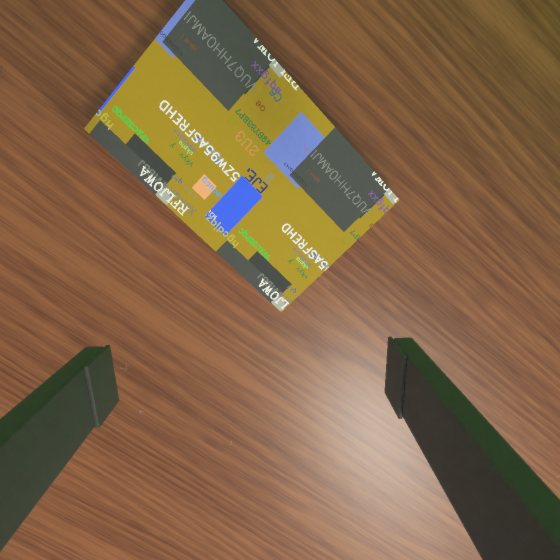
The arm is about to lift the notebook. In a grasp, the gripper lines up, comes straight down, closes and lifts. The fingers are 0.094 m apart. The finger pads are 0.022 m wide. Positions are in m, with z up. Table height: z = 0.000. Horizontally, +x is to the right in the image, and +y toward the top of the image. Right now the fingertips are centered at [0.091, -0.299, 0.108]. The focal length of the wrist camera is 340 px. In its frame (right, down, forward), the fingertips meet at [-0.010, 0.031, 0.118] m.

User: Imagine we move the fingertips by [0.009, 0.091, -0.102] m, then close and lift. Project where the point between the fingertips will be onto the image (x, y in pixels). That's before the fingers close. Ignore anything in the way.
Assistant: [276, 132]

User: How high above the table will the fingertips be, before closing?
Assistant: 0.006 m

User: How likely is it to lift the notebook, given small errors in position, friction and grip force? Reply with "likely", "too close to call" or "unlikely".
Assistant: unlikely

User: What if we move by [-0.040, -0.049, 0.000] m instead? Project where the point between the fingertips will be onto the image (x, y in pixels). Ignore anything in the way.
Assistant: [149, 484]

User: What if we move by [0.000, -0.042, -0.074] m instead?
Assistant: [261, 368]

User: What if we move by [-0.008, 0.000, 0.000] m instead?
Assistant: [226, 369]

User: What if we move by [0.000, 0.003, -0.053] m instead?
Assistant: [258, 307]

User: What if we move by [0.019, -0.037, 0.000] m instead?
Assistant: [303, 455]

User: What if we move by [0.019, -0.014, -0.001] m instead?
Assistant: [304, 402]

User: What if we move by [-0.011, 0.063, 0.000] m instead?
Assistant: [210, 180]

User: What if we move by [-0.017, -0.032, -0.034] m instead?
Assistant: [221, 392]
